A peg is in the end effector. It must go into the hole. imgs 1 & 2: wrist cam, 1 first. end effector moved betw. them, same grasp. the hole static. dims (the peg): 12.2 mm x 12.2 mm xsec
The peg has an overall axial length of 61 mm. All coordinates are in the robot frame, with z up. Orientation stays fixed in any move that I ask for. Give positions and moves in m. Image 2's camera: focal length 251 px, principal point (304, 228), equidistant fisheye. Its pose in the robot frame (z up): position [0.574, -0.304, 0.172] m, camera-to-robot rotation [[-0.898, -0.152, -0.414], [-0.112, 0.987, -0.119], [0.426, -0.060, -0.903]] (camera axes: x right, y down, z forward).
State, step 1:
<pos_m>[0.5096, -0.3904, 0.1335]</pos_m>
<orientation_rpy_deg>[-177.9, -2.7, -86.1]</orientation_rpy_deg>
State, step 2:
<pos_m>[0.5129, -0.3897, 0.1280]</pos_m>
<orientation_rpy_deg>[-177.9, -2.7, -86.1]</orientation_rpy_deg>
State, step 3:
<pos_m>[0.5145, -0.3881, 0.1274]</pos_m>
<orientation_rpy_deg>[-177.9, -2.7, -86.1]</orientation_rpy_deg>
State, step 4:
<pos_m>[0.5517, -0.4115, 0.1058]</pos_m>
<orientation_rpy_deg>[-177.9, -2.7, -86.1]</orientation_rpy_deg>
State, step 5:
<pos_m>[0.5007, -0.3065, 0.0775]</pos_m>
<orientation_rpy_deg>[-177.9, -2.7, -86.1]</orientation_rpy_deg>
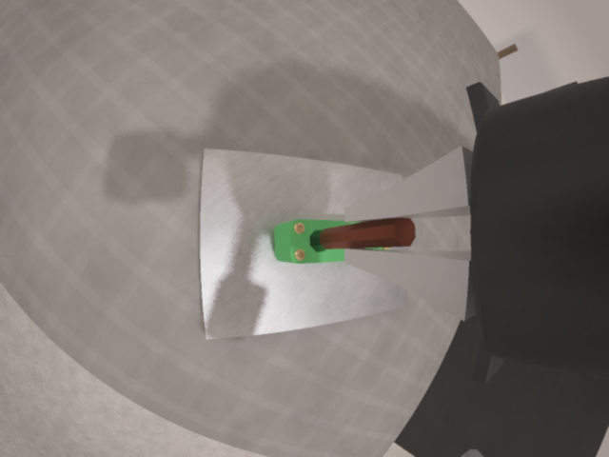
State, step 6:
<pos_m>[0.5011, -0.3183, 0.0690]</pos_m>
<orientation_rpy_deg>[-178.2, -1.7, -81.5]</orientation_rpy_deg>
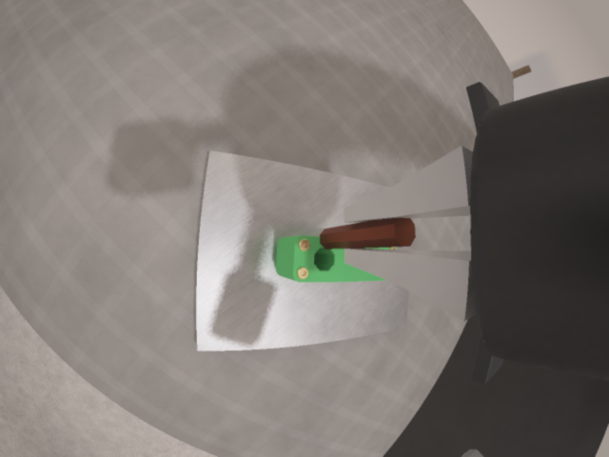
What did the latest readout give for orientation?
[-178.2, -1.7, -81.5]

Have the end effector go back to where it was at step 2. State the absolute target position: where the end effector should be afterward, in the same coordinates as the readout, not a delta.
[0.5129, -0.3897, 0.1280]

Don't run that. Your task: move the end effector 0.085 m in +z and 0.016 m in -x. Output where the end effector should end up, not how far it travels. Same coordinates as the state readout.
[0.4851, -0.3183, 0.1540]
